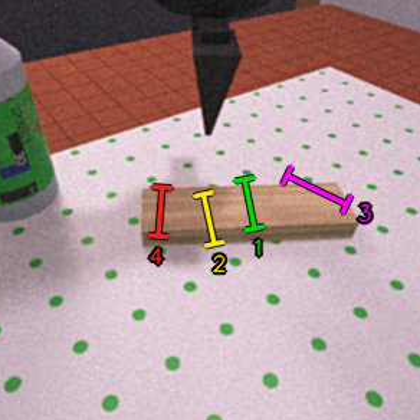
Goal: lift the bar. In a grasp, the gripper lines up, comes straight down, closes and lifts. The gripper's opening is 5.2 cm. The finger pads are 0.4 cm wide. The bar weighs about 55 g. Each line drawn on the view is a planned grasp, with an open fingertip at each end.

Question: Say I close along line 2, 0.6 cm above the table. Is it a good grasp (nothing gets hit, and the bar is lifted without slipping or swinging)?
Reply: Yes.
